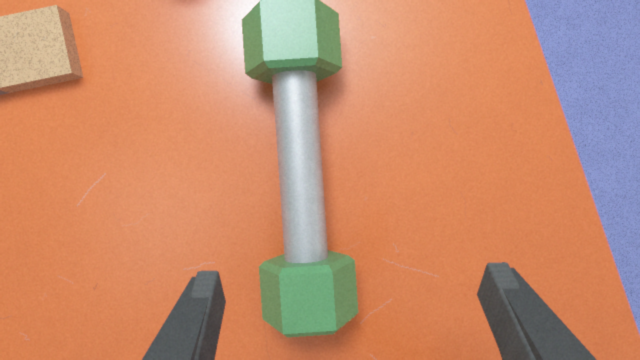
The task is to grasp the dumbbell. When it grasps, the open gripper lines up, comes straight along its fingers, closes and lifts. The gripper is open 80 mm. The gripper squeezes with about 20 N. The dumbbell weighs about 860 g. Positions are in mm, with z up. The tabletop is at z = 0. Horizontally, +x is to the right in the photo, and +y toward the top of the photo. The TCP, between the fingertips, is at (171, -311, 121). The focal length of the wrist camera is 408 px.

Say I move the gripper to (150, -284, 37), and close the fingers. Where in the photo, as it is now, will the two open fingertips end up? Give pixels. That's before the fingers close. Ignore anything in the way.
(219, 187) and (374, 182)

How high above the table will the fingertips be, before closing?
37 mm

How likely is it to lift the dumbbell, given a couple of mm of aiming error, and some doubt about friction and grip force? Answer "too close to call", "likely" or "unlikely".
unlikely

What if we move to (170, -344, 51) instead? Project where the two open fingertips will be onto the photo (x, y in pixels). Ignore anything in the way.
(254, 311) and (419, 306)

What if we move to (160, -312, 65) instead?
(226, 252) and (405, 247)
